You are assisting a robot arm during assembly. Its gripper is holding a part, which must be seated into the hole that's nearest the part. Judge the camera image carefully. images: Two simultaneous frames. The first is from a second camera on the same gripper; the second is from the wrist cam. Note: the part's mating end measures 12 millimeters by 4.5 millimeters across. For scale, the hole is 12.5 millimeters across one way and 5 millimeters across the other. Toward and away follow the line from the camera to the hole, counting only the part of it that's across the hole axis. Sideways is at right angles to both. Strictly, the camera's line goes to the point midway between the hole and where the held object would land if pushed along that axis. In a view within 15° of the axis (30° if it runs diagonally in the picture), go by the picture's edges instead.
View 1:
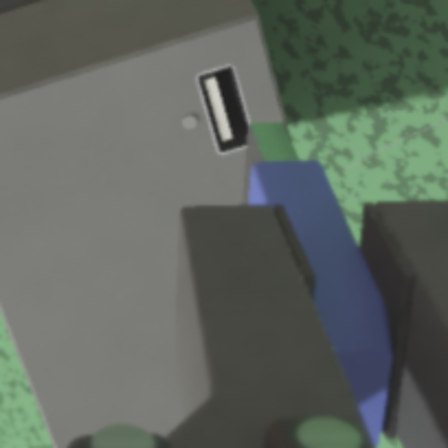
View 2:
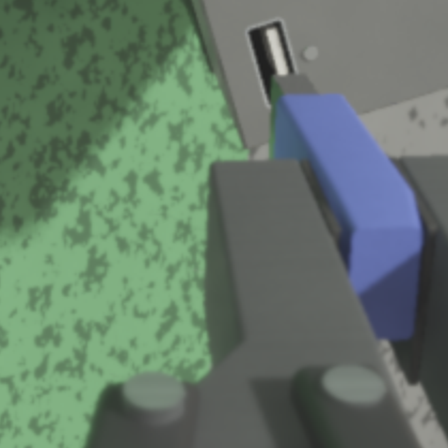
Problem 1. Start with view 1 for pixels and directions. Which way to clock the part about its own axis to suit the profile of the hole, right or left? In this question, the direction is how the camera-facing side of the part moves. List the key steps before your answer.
Across its tip, its midline runs from (244, 163) to (280, 163)
Matched to the hole, that would run from (245, 168) to (279, 158)
So it's rolled about 17° right
Answer: left
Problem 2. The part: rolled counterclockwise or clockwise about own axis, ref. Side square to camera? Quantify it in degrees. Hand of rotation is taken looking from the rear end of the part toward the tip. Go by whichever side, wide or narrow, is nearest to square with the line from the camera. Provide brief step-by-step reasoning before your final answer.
Across its tip, its midline runs from (244, 163) to (280, 163)
Square to the camera, that would run from (245, 169) to (279, 157)
So it's rolled about 22° clockwise
Answer: clockwise, 22°
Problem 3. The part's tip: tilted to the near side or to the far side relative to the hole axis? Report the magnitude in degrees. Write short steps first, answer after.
If it were straight, the part would be seen about 29° from end-on
It's seen about 32° from end-on
Its rear end leans 32 - 29 = 3° to the far side, so its tip points to the near side
Answer: near side, 3°
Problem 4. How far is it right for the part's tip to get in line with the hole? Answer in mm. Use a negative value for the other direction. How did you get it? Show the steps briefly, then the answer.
Tip at (262, 163), hole at (225, 110)
Gap along the axis ≈ 17.5 mm
Pushed straight in, it lands at (238, 106)
Its miss has a component of 12.7 px right
Scale that way ≈ 7.29 px/mm
Offset = 12.7 / 7.29 = 1.7 mm
Answer: -1.7
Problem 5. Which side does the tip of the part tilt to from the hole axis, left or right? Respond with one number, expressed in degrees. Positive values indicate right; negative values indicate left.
1
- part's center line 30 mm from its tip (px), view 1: (314, 304)
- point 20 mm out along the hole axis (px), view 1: (252, 176)
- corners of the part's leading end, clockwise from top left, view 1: (248, 121), (284, 121), (276, 203), (241, 204)
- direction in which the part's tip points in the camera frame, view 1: [-0.03, -0.48, 0.88]
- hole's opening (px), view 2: (274, 63)
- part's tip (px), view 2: (286, 116)
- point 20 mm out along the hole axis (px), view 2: (304, 120)
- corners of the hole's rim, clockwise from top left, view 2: (246, 30), (280, 19), (301, 96), (268, 106)
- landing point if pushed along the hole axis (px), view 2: (262, 67)
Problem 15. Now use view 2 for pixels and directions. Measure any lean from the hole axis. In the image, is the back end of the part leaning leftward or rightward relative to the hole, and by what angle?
Rightward, 2°
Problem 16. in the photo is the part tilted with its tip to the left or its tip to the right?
left
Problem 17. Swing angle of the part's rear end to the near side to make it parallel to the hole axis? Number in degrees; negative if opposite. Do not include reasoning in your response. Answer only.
-3
